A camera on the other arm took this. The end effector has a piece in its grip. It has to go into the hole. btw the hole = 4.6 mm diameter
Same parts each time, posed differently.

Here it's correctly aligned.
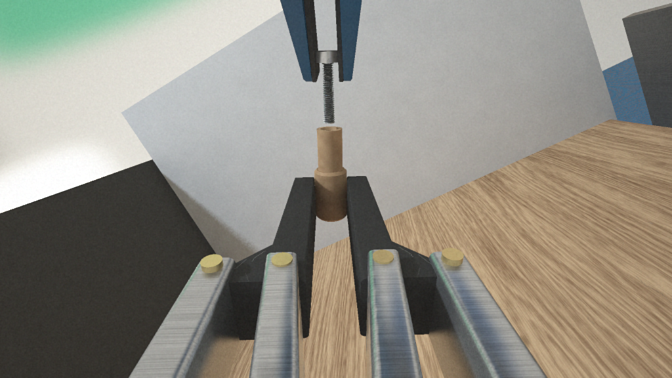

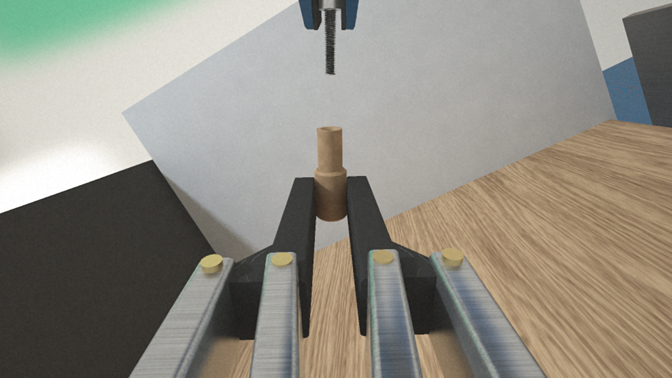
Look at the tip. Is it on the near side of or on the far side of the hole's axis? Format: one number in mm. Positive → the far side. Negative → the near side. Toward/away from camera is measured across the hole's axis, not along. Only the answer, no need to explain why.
2.4

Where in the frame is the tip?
(330, 74)

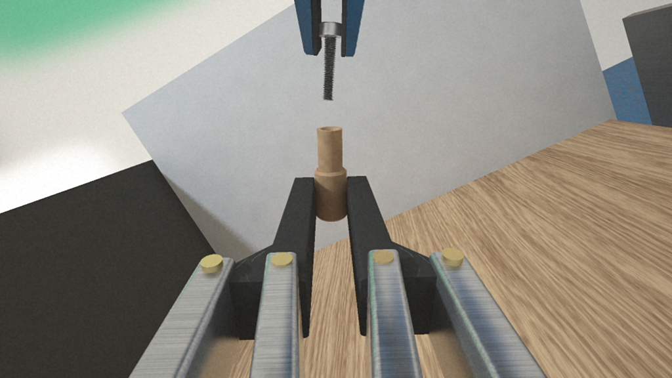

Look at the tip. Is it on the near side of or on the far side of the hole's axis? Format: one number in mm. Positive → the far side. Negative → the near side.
-2.5

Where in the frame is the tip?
(327, 100)

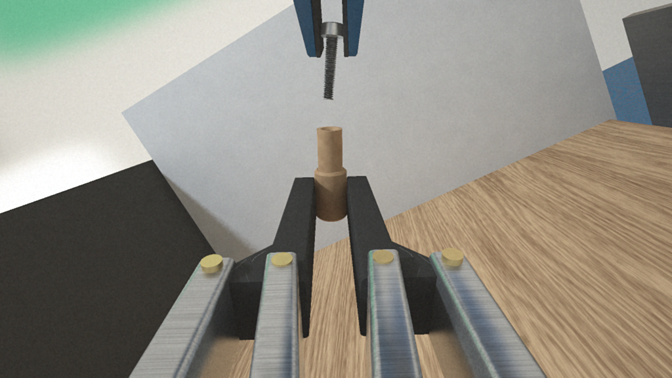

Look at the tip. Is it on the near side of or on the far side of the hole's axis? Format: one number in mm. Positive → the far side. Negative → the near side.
-1.6

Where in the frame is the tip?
(327, 99)

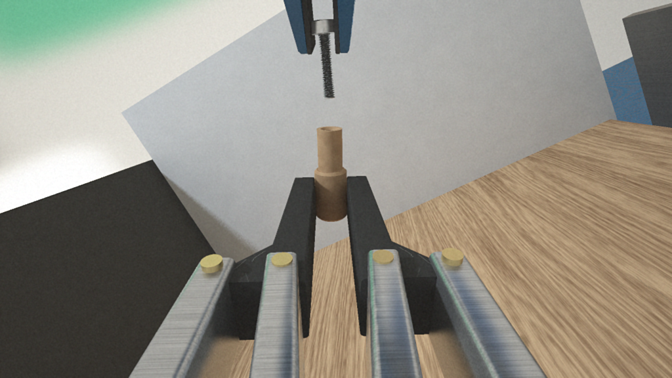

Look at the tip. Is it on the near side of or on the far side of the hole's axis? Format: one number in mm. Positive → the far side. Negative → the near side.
-2.2

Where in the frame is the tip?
(329, 98)

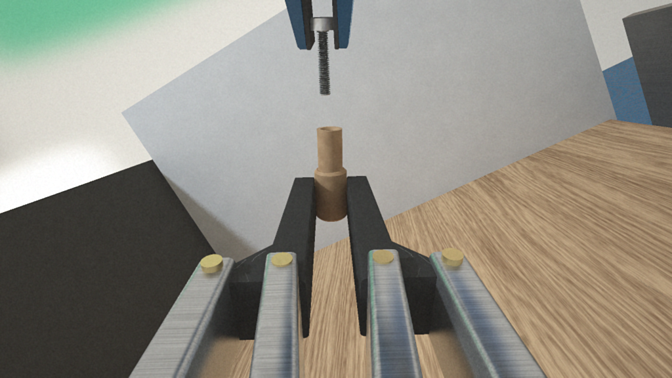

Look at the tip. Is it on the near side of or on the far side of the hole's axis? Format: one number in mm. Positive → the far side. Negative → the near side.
0.0

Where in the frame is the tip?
(324, 94)

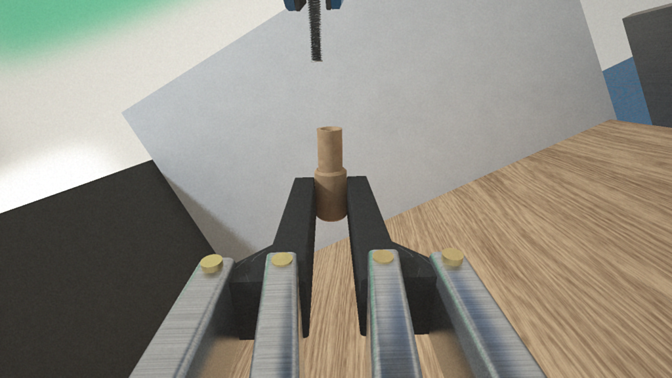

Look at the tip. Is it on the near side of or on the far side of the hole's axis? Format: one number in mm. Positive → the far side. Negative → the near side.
-7.0

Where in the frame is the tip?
(316, 61)
